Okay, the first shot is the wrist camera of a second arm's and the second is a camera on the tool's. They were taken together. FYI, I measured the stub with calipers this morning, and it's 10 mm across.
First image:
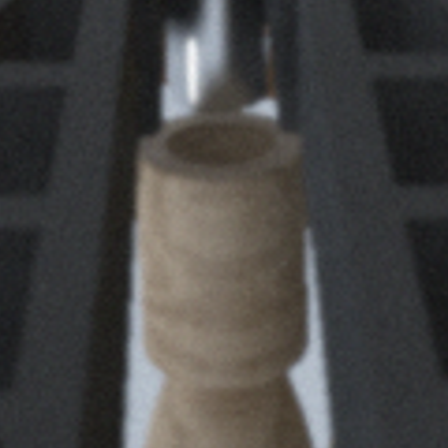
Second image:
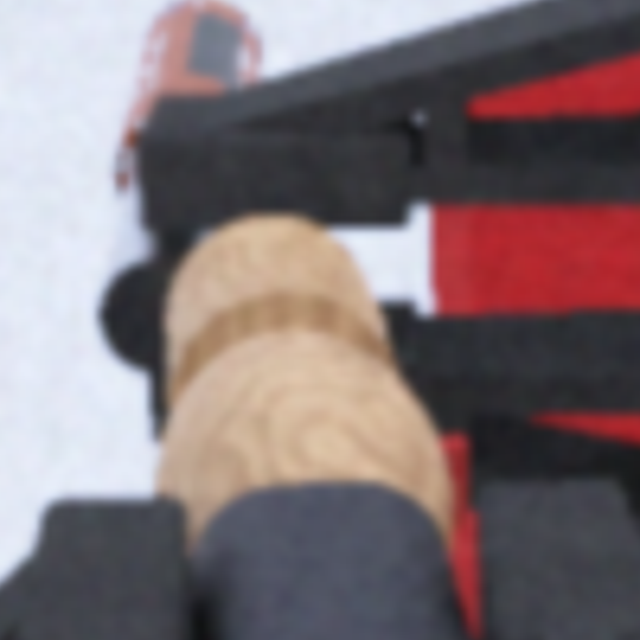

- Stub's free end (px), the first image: x=219, y=92
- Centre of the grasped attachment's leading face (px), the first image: x=220, y=142
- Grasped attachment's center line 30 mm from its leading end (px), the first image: x=227, y=415
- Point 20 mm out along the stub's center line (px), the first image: x=223, y=265
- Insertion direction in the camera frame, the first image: [-0.03, -0.94, -0.35]
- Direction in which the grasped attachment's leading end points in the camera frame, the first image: [-0.03, -0.96, -0.29]
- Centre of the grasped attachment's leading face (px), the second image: x=271, y=318
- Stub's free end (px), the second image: x=159, y=317
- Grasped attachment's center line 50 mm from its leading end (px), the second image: x=307, y=538
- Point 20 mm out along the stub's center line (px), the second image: x=146, y=394
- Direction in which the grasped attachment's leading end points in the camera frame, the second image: [-0.04, -0.38, 0.92]
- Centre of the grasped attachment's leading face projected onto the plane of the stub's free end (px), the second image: x=272, y=314
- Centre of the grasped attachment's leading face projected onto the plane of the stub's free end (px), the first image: x=220, y=132
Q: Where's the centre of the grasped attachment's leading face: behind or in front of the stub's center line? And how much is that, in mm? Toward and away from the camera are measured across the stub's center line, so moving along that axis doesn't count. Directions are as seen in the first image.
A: In front, 9.0 mm
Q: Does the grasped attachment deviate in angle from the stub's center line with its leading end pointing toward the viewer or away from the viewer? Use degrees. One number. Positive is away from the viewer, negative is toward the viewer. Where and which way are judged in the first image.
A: 3.1
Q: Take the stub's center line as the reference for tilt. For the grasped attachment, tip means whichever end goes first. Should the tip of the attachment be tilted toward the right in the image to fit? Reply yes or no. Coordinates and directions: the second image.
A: yes
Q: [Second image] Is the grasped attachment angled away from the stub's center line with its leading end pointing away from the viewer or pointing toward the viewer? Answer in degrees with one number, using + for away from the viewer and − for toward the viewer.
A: 0.5
